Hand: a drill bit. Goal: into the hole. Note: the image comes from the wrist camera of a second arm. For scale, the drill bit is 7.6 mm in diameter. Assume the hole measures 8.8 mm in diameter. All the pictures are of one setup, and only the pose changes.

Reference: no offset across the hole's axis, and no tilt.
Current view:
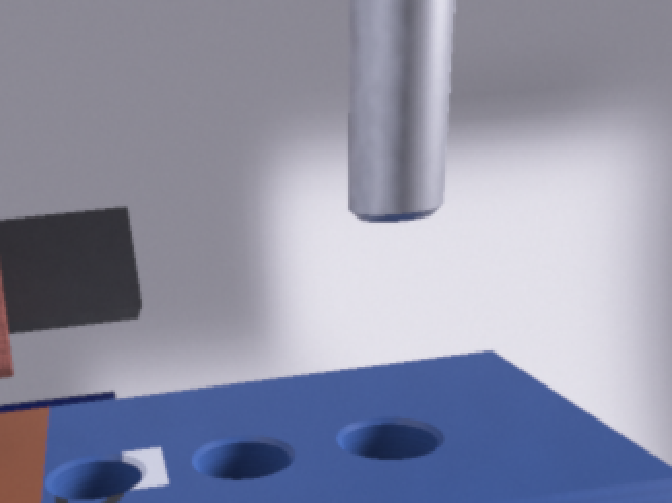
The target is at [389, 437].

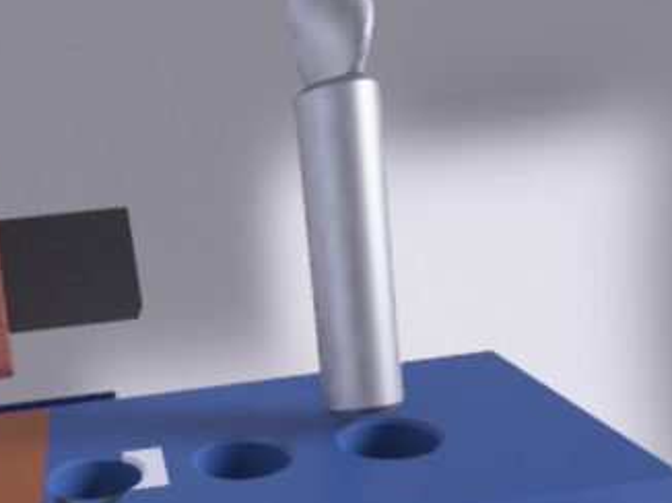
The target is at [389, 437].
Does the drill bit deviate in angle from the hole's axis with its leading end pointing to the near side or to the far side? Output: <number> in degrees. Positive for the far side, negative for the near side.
-15.1

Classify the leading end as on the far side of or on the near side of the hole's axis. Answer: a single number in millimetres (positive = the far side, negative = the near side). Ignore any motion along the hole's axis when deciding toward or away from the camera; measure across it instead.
2.9

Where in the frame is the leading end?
[363, 411]

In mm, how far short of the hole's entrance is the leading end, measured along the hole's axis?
1.5 mm

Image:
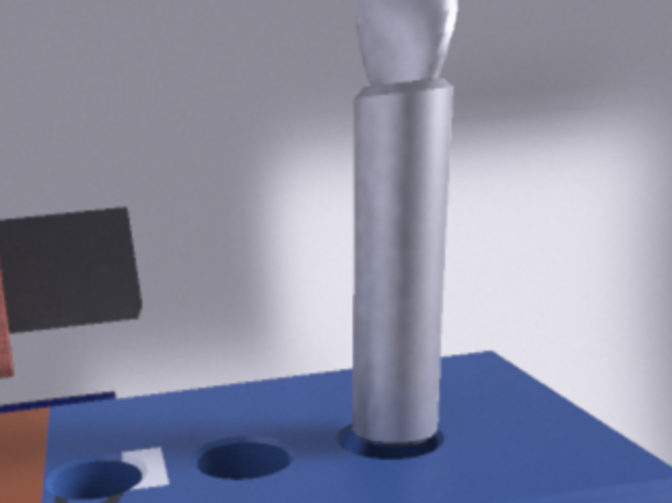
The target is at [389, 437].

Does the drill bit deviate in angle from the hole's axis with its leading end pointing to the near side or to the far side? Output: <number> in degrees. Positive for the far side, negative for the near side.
-3.4

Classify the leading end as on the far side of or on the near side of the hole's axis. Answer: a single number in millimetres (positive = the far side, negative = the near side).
-0.2

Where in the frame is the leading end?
[394, 435]

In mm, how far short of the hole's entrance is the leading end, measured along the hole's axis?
0.3 mm

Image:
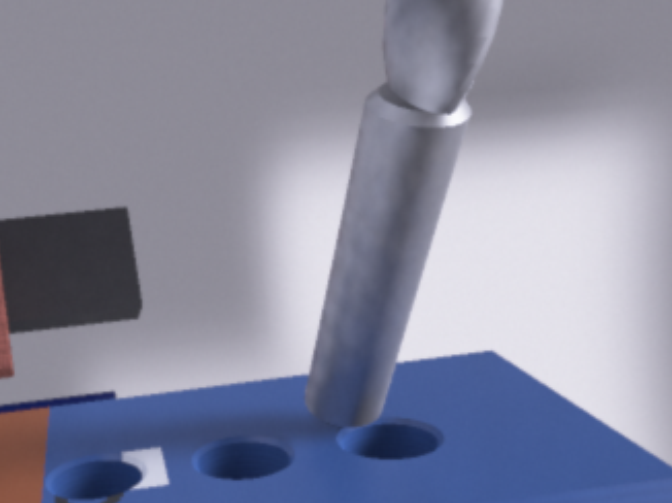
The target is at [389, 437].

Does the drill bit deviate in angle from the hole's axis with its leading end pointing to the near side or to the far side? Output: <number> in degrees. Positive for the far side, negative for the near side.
17.9

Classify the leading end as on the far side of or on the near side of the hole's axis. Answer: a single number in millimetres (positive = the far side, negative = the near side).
3.6

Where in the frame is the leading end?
[341, 407]

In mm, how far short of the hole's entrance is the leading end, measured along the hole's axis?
1.6 mm
